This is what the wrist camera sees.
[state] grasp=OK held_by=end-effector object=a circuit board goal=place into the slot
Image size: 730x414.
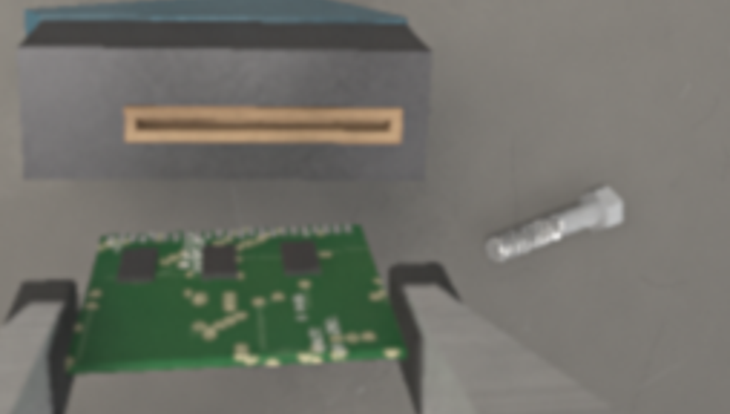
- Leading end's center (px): (232, 233)
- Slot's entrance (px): (264, 126)
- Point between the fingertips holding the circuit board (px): (235, 307)
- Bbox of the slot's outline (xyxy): [136, 119, 390, 132]
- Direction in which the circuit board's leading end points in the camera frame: [-0.06, -0.29, 0.95]
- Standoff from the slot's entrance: 12 mm
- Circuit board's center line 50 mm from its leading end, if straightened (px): (237, 356)
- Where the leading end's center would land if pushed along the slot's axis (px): (231, 212)
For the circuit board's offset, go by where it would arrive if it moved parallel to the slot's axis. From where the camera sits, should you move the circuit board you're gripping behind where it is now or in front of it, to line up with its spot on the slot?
In front
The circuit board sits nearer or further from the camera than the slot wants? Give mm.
Further, 17 mm.
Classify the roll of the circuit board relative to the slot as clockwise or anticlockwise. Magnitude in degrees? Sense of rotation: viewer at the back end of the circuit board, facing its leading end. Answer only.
Anticlockwise, 2.7°
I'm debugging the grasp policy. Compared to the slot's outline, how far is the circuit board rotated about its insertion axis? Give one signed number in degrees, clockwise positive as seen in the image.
-2.7°
